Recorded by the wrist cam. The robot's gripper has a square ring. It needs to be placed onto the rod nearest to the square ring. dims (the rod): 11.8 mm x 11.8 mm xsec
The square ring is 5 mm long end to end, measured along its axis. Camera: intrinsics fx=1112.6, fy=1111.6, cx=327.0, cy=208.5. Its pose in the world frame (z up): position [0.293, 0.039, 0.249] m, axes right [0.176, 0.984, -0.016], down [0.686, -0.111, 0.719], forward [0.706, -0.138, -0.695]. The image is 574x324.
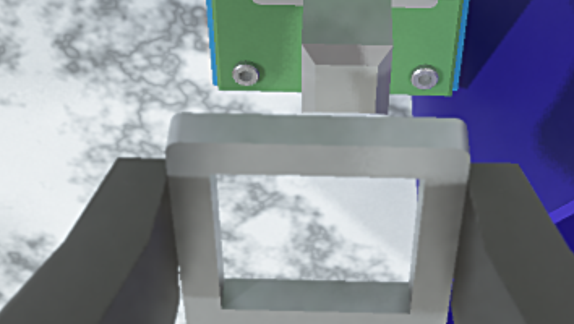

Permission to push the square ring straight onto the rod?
Yes. It's lined up and straight, so slide it straight on.
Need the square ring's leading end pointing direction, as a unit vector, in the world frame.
[0.00, 0.00, -1.00]
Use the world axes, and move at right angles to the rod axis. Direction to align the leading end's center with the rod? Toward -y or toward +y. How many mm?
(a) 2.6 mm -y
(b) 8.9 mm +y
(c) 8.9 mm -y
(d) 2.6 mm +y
d
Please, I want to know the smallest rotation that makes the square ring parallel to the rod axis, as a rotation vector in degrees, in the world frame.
[0, 0, 0]
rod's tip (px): (345, 89)
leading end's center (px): (317, 216)
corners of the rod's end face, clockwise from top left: (315, 64), (377, 66), (374, 113), (315, 112)
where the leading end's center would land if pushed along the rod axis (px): (321, 71)
